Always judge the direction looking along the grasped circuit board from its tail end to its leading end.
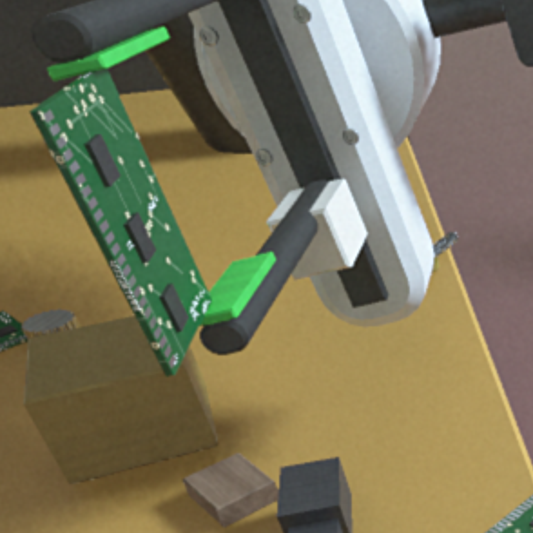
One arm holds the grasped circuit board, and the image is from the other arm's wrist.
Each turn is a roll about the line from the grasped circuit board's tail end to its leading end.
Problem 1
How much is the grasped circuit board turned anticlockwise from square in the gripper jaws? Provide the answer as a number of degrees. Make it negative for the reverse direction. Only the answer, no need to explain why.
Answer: 4
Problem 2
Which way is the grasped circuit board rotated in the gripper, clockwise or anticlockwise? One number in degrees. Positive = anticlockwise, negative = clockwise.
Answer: 4
